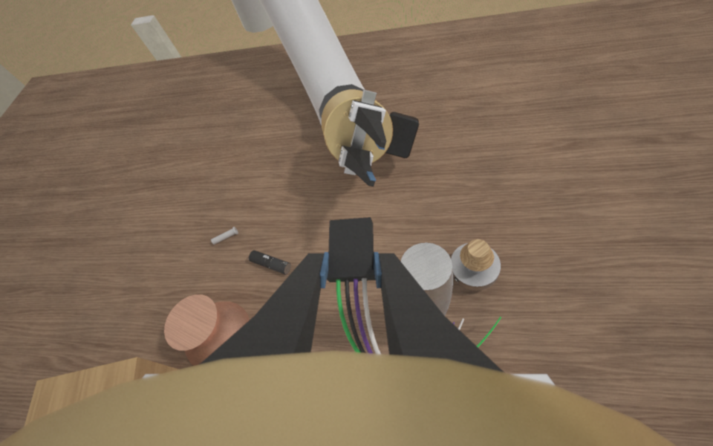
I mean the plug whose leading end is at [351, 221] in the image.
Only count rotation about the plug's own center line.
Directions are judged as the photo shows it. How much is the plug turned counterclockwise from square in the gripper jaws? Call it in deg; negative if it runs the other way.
11
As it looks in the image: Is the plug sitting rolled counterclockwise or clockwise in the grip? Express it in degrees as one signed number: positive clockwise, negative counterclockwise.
-11
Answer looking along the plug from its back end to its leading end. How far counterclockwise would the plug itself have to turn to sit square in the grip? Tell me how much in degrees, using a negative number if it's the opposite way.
-11
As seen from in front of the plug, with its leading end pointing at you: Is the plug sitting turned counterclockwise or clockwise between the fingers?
Clockwise
